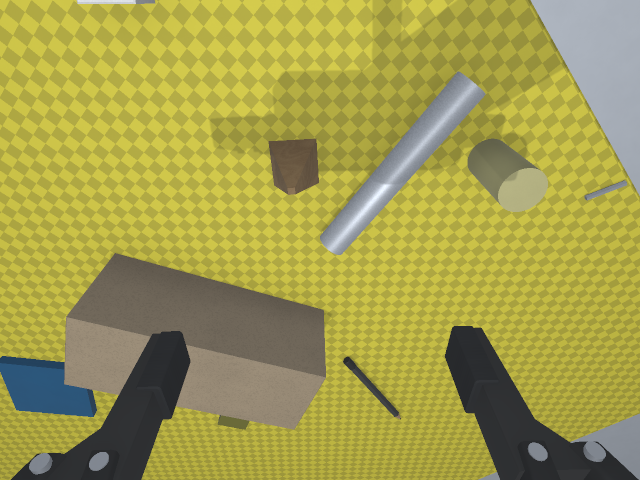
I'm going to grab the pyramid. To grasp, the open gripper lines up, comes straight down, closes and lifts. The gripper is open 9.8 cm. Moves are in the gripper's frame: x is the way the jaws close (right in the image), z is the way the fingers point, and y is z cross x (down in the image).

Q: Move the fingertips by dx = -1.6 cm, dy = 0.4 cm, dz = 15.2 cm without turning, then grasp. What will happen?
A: It's held firmly, and lifts cleanly.

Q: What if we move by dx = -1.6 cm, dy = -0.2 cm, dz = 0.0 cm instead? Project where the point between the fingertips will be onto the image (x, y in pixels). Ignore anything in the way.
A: (275, 340)

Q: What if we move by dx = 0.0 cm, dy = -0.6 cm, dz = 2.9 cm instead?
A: (316, 282)

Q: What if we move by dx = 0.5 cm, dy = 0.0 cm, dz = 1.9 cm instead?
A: (329, 309)

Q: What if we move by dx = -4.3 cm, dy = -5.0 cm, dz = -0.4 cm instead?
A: (170, 239)

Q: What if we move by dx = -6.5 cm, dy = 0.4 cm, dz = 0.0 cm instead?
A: (148, 354)

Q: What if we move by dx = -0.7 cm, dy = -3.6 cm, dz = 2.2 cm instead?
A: (296, 233)

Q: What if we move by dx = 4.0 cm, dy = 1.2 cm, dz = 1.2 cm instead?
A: (411, 339)

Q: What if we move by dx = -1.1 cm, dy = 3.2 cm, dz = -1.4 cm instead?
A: (291, 428)
